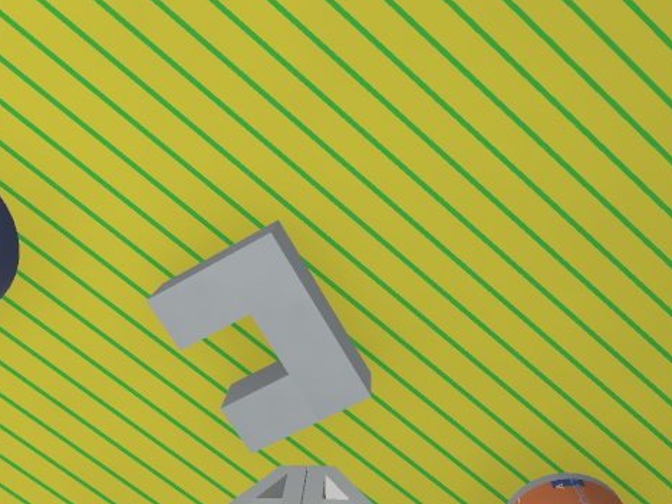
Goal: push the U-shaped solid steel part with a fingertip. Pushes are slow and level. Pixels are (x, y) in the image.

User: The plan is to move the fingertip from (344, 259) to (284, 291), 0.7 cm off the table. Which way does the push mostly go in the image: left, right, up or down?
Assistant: left

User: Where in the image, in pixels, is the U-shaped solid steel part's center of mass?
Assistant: (271, 335)

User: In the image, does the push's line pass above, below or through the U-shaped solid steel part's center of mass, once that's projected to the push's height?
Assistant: Above it

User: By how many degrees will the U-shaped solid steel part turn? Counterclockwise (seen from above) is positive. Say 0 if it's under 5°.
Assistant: 22
